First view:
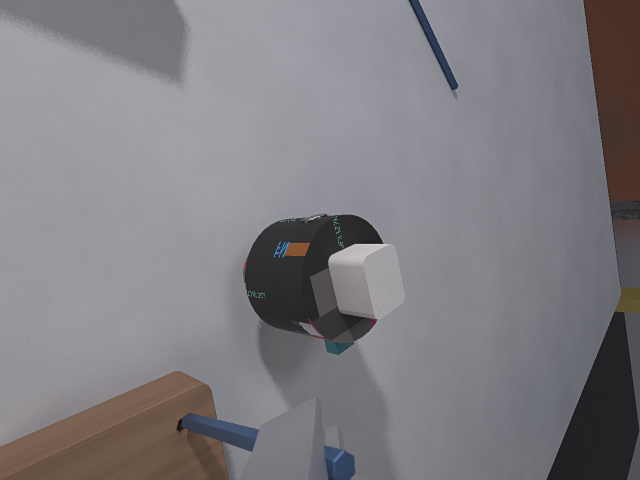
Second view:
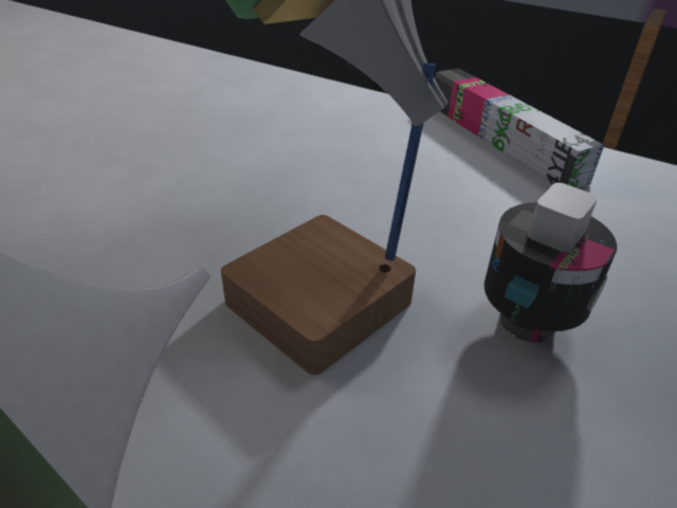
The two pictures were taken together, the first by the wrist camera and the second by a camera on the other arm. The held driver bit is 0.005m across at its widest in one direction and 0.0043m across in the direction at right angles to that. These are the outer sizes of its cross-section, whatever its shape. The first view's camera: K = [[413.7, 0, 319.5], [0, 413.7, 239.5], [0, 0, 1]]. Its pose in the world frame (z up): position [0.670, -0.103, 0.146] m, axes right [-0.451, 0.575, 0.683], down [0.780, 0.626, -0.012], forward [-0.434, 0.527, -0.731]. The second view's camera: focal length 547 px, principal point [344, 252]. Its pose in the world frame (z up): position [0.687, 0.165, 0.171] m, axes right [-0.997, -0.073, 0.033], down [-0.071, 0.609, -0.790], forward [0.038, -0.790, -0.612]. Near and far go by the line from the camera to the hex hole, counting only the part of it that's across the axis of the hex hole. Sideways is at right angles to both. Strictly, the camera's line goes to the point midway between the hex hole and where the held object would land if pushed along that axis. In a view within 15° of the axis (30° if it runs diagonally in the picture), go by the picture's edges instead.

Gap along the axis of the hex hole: 3.7 mm
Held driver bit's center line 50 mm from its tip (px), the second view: [413, 145]
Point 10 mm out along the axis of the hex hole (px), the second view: [386, 250]
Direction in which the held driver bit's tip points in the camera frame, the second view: [-0.16, 0.91, 0.39]
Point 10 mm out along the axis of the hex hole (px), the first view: [199, 435]
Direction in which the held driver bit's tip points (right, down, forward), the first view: [-0.55, 0.26, 0.79]
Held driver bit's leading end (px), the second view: [389, 258]
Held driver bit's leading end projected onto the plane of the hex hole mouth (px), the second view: [388, 265]
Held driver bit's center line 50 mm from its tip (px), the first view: [257, 441]
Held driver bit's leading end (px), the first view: [188, 421]
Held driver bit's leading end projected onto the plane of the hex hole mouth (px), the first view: [183, 417]
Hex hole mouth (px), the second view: [384, 268]
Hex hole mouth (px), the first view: [185, 425]
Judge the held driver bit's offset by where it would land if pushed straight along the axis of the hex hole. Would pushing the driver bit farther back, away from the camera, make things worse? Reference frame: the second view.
Yes
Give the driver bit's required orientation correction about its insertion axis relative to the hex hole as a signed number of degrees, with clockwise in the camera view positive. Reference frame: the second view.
11.0°
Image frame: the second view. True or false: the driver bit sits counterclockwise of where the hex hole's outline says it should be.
True.
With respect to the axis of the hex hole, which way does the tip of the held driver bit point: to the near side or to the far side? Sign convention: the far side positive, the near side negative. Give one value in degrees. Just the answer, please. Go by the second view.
-15.5
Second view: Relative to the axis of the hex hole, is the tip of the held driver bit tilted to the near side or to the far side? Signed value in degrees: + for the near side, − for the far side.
+15.5
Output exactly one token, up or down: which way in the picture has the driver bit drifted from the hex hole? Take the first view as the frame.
up
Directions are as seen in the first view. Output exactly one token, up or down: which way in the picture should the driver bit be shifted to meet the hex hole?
down
